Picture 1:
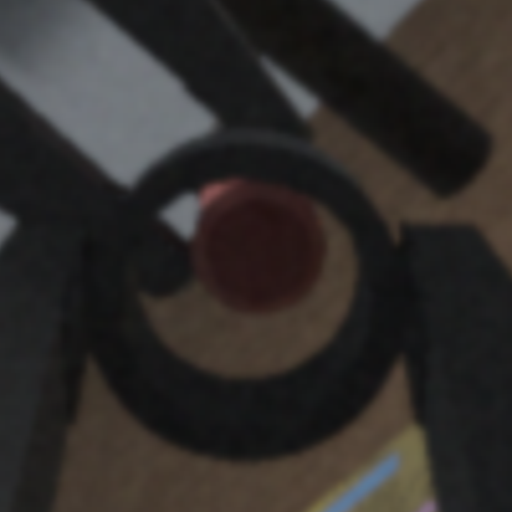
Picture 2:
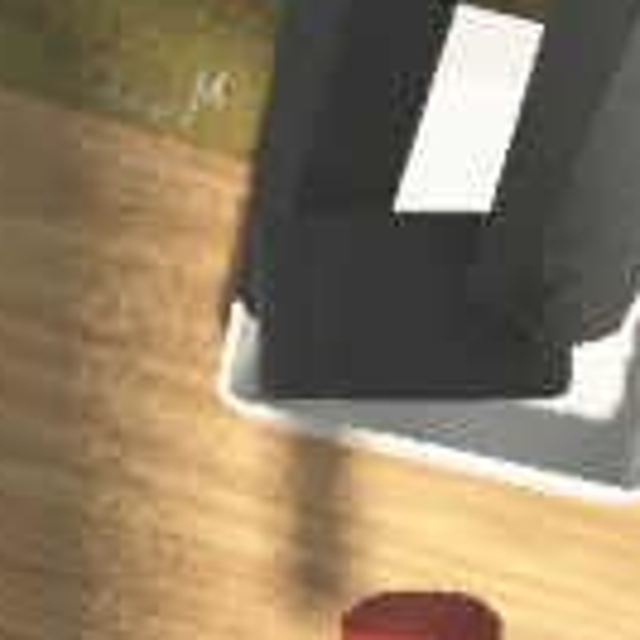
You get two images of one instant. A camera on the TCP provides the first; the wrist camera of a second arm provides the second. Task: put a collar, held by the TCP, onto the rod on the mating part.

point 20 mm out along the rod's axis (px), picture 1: (260, 288)
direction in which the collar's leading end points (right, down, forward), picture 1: [0.00, -0.11, 0.99]

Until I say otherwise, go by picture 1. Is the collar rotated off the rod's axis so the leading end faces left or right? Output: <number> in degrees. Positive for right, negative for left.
0

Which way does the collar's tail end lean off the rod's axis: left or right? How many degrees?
0 degrees
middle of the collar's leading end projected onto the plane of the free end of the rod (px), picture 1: (246, 234)
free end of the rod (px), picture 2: (421, 602)

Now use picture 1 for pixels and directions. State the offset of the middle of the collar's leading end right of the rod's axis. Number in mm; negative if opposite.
-1.5

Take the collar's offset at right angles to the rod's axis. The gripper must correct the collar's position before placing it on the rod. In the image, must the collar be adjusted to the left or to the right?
To the right
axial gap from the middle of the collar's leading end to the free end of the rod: 20.8 mm

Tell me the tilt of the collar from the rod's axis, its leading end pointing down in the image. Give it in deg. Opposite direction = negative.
0
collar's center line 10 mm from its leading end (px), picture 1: (245, 292)
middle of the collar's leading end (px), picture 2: (415, 395)
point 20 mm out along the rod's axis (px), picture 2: (421, 403)

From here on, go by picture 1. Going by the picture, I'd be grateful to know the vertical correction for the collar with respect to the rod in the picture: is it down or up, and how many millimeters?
Down, 2.1 mm

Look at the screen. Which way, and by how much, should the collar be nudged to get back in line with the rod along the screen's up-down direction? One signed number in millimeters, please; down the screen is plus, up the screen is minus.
+2.1 mm
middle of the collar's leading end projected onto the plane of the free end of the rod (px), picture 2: (415, 607)
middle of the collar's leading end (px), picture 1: (246, 270)
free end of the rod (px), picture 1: (258, 251)
